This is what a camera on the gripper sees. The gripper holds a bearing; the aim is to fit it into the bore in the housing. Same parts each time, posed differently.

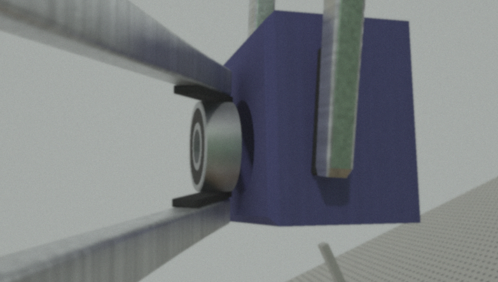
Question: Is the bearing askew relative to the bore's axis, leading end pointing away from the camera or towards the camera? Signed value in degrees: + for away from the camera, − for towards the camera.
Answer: 0

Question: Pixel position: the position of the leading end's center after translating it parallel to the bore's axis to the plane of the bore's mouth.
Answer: (240, 147)

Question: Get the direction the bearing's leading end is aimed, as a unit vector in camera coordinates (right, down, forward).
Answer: [0.97, 0.01, 0.25]

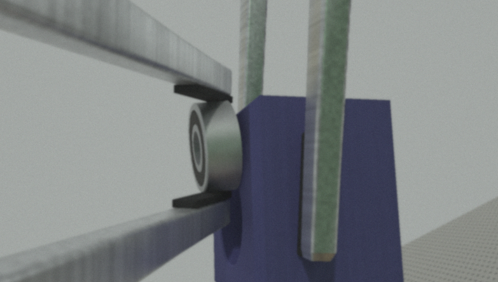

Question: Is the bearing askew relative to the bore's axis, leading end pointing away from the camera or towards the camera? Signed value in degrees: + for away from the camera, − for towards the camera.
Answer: -1

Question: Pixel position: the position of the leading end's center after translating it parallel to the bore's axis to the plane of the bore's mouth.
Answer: (235, 145)

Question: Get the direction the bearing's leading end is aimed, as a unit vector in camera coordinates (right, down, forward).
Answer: [0.96, -0.10, 0.25]

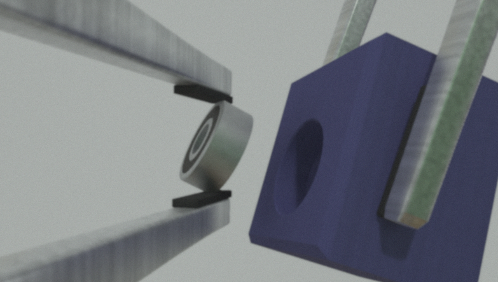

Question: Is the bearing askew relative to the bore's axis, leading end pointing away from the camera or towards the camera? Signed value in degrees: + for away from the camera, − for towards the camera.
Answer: 0

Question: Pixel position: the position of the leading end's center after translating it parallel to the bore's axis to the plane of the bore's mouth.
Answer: (274, 169)

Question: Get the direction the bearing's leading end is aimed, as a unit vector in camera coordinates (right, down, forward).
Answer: [0.86, 0.45, 0.24]

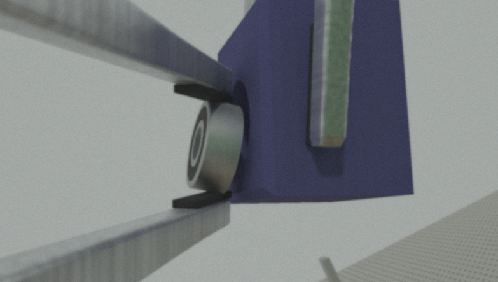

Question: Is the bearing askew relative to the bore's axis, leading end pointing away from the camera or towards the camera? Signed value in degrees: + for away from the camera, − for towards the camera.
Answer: -1

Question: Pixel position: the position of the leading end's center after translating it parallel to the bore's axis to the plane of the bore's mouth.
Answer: (239, 149)

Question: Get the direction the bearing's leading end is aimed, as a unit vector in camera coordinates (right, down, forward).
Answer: [0.95, 0.19, 0.24]

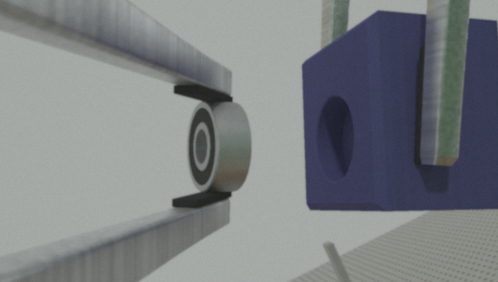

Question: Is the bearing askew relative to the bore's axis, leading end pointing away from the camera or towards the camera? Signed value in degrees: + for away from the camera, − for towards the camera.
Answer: +9

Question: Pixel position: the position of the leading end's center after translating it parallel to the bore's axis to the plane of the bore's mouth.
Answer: (335, 148)

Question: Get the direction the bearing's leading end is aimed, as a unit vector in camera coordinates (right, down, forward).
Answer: [0.92, 0.01, 0.40]

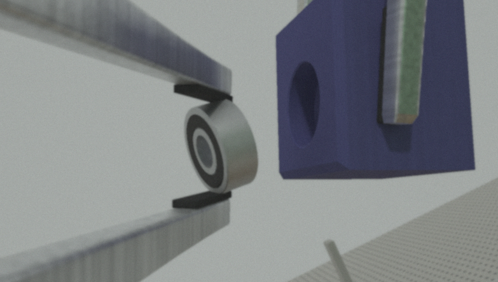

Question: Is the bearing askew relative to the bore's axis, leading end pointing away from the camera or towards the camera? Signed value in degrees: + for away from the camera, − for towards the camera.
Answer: +14

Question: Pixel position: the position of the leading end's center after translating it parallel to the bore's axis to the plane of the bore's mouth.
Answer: (308, 143)

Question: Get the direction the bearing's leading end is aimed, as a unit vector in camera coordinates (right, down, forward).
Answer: [0.85, -0.28, 0.44]

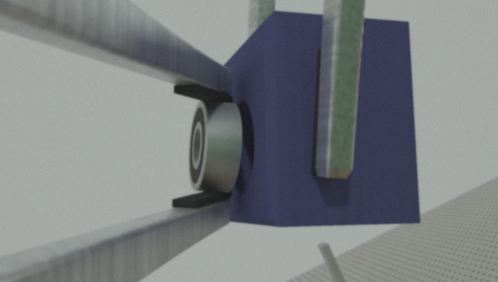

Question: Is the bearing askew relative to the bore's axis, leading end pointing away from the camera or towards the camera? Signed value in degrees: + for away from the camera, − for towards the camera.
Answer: 0

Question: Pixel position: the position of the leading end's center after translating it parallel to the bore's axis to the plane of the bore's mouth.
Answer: (240, 147)

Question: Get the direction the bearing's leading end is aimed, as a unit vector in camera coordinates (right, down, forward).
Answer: [0.96, 0.07, 0.25]

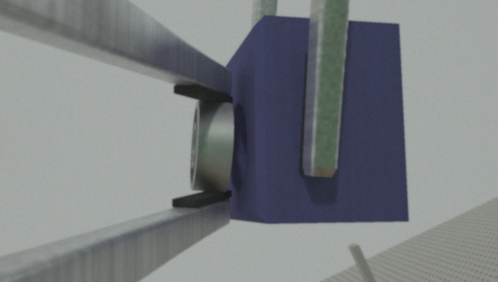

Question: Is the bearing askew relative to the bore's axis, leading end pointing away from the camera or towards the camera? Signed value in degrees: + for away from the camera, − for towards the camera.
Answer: -4

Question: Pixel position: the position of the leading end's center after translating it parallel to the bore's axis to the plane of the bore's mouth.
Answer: (240, 147)

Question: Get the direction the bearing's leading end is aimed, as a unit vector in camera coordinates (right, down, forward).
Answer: [0.99, 0.07, 0.13]
